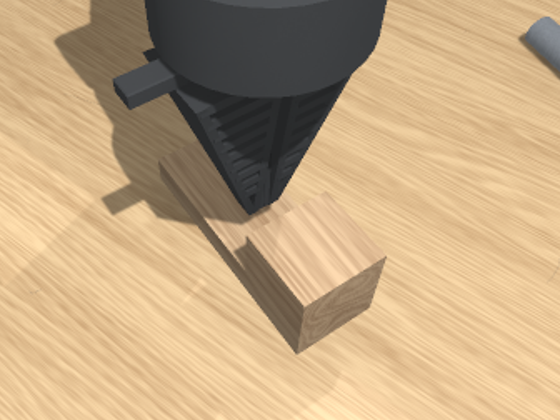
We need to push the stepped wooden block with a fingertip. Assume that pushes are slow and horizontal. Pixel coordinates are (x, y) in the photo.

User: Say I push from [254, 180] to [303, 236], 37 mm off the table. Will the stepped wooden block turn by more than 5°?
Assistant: No
